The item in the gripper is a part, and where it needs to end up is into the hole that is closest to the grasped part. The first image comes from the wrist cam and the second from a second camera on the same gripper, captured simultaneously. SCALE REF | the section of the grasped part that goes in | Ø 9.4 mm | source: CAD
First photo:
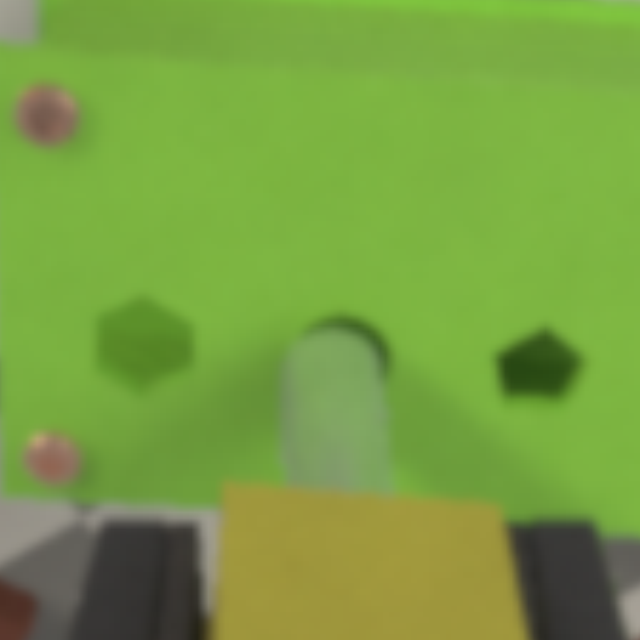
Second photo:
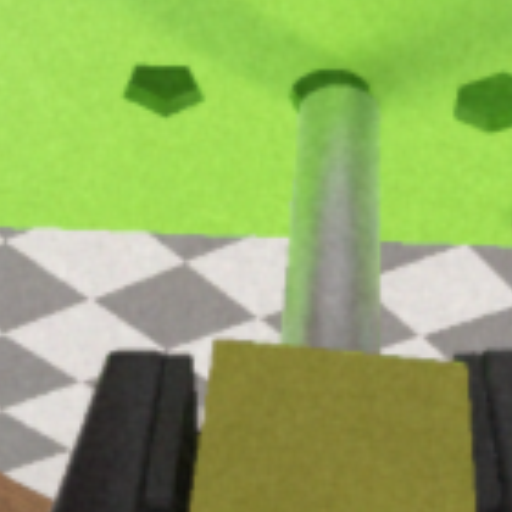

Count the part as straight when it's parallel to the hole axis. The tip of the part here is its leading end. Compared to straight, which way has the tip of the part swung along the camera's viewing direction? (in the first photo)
Toward the camera

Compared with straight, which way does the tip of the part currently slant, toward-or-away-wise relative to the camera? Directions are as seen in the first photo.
Toward the camera

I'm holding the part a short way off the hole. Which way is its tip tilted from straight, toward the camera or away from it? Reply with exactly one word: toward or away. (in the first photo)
toward

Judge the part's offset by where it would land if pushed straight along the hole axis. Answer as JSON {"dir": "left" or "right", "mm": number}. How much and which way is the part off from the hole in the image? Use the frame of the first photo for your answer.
{"dir": "left", "mm": 1.0}

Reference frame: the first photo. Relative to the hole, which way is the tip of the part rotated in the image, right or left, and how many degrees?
Left, 2 degrees
